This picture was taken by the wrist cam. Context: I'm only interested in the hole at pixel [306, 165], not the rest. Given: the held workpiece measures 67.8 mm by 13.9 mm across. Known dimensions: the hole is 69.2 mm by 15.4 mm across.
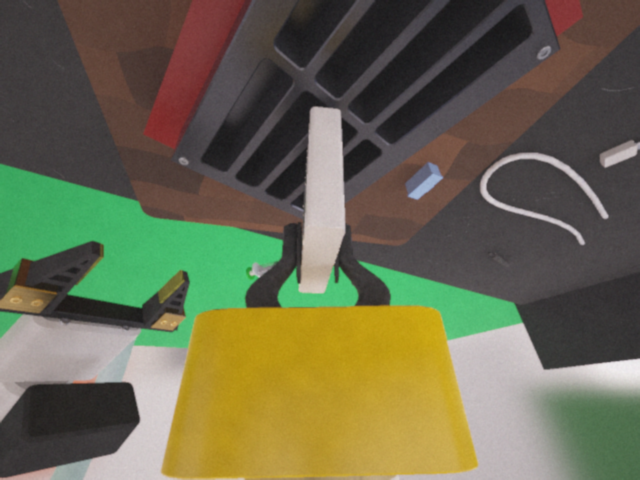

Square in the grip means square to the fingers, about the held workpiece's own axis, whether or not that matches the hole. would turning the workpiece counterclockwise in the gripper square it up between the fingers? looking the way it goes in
yes

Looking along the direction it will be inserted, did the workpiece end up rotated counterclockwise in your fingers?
No

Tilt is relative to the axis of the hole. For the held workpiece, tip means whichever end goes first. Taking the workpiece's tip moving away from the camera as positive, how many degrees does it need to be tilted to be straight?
2°

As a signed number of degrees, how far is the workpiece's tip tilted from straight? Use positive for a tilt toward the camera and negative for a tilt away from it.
+2°

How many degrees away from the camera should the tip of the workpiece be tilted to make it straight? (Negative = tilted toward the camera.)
2°

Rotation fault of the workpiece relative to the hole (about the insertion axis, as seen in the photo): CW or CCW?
CCW

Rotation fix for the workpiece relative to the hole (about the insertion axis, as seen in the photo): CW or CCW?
CW

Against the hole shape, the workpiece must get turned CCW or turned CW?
CW

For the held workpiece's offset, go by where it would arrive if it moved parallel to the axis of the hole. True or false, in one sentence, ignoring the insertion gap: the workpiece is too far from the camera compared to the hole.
False, it is not too far from the camera.

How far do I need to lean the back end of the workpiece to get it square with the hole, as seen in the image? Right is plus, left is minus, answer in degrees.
4°

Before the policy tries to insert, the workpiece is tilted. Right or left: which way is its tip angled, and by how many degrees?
Right, 4 degrees

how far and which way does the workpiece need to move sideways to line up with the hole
7 mm left

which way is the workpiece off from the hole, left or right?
right
